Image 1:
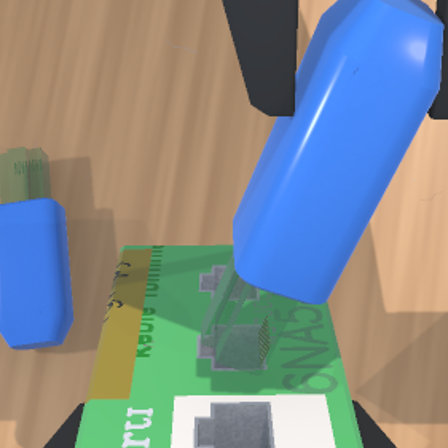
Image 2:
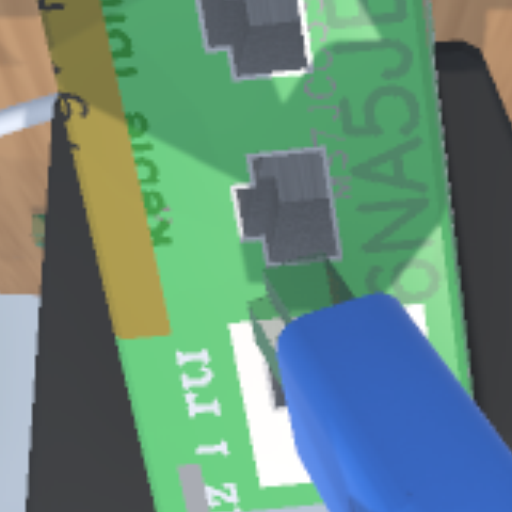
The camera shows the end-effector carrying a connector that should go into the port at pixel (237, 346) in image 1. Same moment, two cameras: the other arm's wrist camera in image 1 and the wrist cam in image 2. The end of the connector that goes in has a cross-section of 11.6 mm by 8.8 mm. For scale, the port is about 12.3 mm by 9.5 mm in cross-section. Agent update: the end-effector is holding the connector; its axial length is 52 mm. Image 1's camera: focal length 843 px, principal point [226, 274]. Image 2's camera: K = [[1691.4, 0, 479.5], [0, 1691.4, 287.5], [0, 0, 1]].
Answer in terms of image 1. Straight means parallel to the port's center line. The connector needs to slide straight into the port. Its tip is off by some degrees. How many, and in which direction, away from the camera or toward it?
4 degrees, away from the camera.

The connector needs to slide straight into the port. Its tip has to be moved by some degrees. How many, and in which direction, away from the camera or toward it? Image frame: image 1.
4 degrees, toward the camera.

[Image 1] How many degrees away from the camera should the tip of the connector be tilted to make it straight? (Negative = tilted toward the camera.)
-4°

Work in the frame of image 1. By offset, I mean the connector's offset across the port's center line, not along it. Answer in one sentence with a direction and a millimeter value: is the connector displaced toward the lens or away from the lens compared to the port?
It is displaced 9 mm toward the lens.

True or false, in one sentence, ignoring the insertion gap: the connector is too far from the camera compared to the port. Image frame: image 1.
False, it is not too far from the camera.

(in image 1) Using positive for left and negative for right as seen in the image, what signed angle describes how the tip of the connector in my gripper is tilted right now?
21°
